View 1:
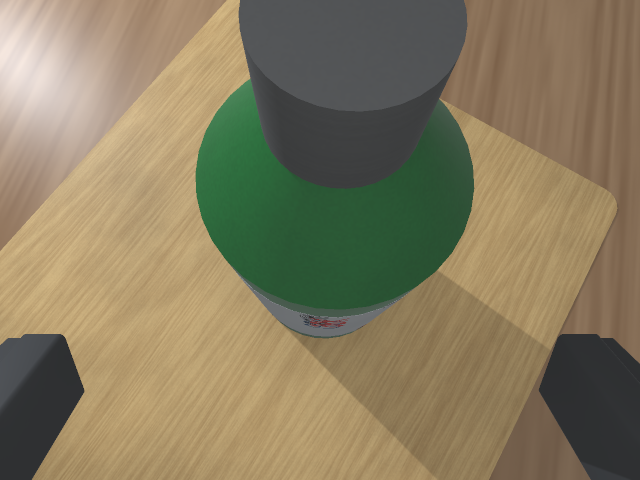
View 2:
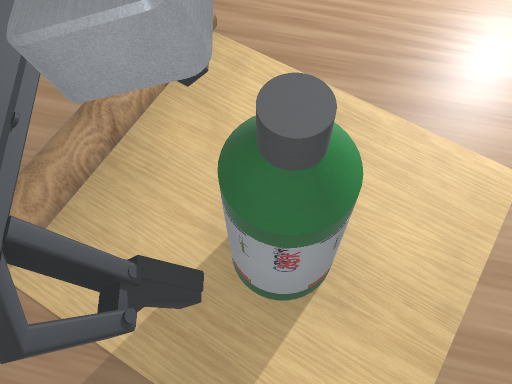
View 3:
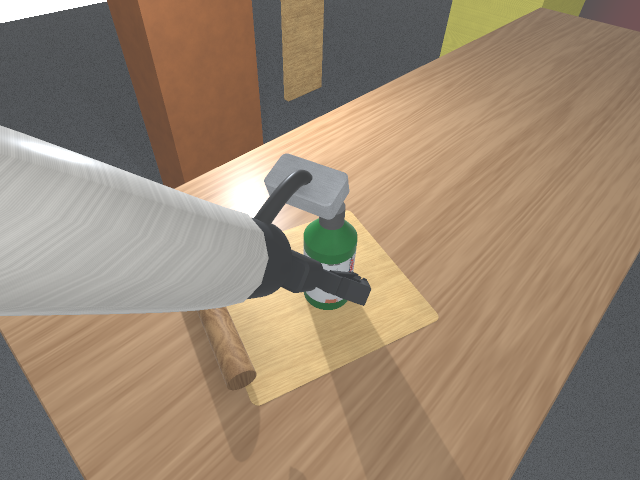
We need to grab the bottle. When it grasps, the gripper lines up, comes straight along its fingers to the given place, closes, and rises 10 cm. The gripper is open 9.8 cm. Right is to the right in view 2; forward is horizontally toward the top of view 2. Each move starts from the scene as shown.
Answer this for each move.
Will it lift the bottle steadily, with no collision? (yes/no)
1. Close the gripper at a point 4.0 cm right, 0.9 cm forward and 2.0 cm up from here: yes
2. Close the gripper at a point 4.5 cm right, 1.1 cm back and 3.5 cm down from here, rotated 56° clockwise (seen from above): yes
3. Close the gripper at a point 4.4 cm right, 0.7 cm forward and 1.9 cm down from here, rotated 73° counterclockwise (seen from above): yes
